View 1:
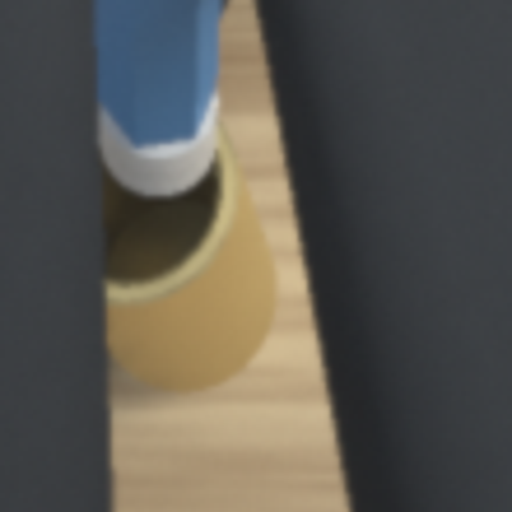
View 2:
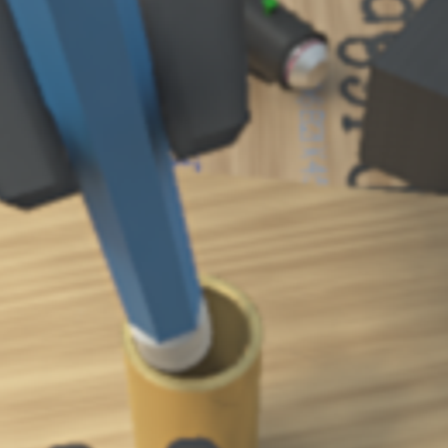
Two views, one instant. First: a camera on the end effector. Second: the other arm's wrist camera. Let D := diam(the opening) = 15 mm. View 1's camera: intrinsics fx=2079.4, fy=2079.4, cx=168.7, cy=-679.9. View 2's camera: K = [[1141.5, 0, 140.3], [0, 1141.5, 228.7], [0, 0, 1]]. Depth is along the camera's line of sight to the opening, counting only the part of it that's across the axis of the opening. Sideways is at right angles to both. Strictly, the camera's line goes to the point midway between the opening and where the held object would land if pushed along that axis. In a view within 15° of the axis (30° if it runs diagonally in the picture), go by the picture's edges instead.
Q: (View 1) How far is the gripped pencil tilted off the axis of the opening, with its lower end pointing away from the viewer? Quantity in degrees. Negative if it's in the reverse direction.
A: -5.1
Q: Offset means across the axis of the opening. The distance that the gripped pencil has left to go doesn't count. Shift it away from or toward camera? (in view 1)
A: Toward
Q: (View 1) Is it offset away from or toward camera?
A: Away
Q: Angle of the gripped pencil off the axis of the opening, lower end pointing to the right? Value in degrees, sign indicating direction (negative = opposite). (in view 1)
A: -10.4
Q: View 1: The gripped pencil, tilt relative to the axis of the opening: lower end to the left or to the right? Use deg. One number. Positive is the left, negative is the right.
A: 10.4
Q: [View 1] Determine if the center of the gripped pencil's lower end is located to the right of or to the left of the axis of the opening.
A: right
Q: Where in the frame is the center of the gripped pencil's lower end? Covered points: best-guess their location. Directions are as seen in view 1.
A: [158, 143]
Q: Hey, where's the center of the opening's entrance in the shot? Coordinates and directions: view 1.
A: [128, 184]
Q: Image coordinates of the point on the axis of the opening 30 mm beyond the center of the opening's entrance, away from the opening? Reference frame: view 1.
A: [72, 79]
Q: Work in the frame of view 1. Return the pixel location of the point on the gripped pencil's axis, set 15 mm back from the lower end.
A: [158, 60]
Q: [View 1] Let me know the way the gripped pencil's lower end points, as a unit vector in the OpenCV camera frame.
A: [0.00, 0.71, 0.70]
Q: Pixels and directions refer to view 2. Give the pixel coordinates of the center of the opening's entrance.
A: [192, 328]
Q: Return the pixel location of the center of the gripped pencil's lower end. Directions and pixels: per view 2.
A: [174, 338]
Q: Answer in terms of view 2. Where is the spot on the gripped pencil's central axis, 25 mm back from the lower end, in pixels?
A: [147, 246]
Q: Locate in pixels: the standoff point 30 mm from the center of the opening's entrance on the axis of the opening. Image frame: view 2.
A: [186, 174]
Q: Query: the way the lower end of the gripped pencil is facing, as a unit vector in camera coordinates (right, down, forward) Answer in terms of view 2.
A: [0.14, 0.48, 0.87]
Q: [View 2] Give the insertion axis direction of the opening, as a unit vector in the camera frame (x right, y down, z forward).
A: [0.06, 0.63, 0.77]
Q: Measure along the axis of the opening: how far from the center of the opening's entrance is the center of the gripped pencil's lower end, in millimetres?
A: 2.4 mm
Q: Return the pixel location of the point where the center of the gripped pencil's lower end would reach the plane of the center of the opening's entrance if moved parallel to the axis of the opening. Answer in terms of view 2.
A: [174, 348]
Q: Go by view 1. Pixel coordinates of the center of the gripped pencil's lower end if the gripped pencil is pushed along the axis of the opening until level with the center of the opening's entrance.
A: [162, 151]
